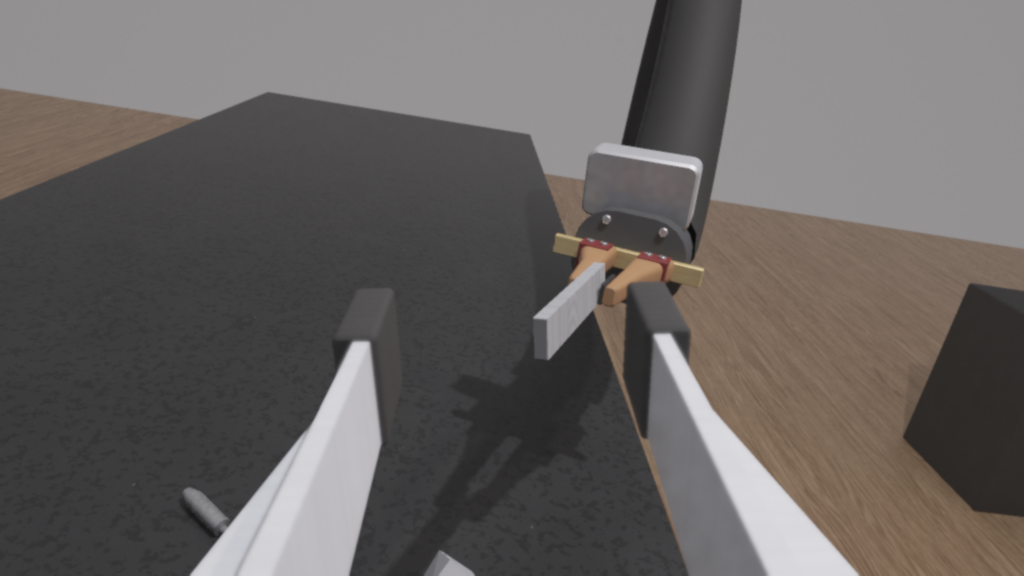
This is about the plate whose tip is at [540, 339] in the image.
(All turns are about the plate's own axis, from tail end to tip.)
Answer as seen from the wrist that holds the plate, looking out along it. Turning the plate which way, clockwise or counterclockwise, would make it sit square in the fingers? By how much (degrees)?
Counterclockwise, 11°
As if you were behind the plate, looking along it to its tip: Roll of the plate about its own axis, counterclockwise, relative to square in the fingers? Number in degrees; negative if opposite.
-11
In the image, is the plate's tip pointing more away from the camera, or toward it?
Toward
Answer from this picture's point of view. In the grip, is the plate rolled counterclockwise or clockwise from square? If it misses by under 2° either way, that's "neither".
Counterclockwise
